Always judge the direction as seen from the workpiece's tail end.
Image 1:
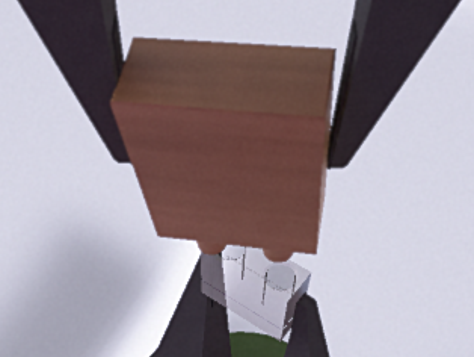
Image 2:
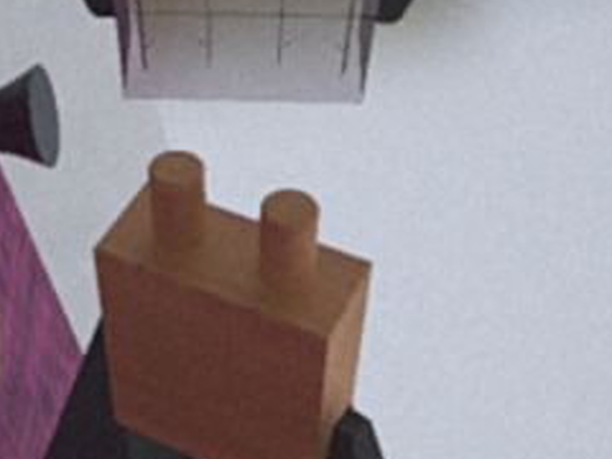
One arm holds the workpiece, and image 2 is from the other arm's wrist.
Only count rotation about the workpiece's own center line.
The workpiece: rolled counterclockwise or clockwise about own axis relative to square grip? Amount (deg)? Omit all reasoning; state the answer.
clockwise, 9°
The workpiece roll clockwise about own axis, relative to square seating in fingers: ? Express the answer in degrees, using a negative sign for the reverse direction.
+9
